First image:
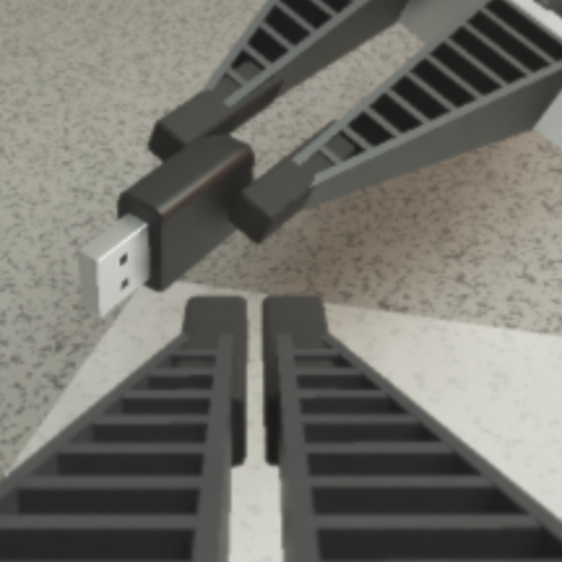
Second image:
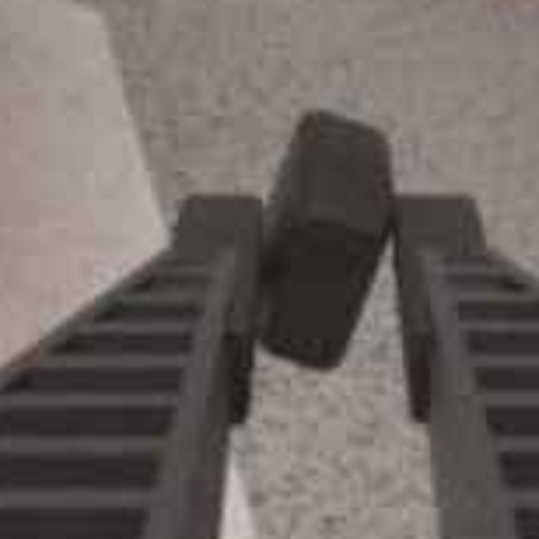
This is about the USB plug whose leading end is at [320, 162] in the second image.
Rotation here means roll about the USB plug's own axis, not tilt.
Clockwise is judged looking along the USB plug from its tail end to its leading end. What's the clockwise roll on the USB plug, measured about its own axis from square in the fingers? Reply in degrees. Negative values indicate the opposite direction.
19.4
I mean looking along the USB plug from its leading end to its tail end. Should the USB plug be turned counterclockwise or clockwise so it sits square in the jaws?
Clockwise
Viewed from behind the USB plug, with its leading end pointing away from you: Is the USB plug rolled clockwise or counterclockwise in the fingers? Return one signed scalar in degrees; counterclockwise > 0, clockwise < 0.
-19.4
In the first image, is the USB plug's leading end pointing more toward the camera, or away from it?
Toward
